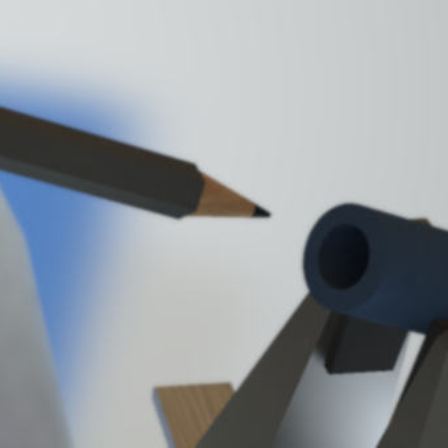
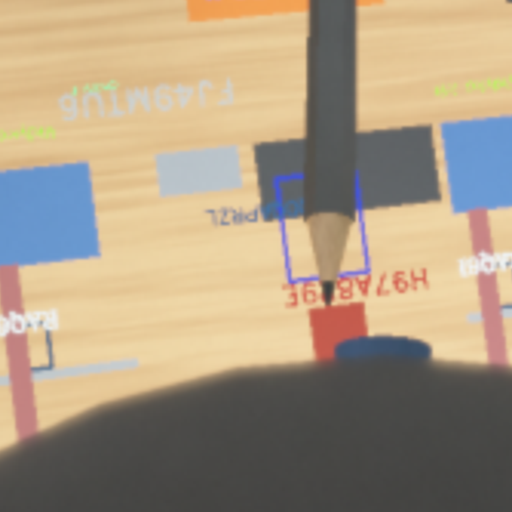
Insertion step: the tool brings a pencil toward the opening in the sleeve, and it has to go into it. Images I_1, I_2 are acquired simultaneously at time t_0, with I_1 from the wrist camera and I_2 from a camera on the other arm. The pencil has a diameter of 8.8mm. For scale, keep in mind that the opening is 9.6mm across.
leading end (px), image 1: (269, 215)
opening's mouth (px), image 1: (342, 256)
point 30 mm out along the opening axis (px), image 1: (159, 205)
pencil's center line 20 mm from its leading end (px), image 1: (153, 182)
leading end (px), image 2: (328, 304)
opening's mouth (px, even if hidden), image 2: (383, 348)
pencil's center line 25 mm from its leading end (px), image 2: (330, 162)
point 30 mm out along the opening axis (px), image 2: (383, 177)
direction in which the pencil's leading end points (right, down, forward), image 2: [0.00, 0.96, -0.28]
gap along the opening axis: 6.7 mm
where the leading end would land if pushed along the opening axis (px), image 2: (327, 345)
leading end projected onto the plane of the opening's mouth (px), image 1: (306, 225)
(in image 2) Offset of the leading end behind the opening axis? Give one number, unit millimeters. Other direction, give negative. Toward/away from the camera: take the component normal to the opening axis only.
-2.0
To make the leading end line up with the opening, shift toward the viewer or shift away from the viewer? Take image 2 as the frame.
away
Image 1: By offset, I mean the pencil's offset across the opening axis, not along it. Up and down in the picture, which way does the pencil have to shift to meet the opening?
Down
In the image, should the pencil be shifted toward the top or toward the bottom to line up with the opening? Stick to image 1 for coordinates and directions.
Toward the bottom
